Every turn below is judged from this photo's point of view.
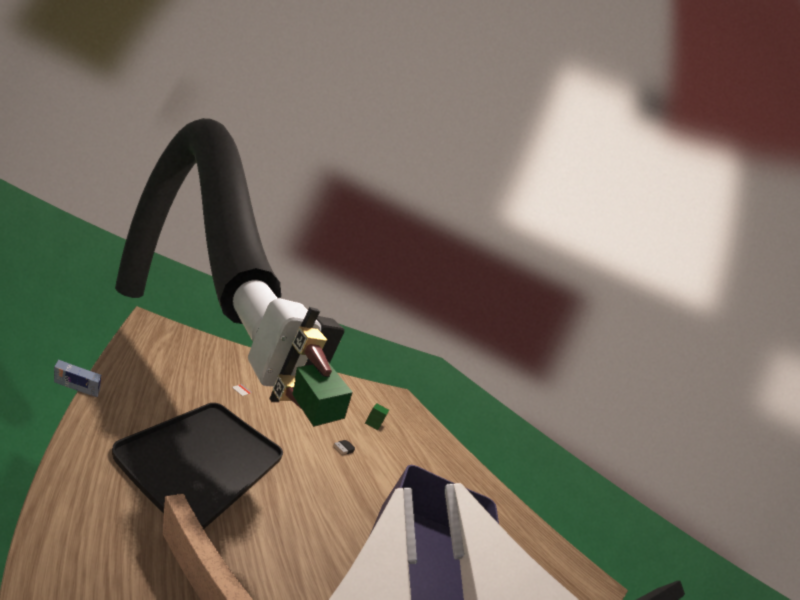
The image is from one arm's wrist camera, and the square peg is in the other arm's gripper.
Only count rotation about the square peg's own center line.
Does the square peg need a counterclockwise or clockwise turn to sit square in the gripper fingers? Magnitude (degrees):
clockwise, 15.2°
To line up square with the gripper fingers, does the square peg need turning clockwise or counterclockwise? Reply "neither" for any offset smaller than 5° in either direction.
clockwise
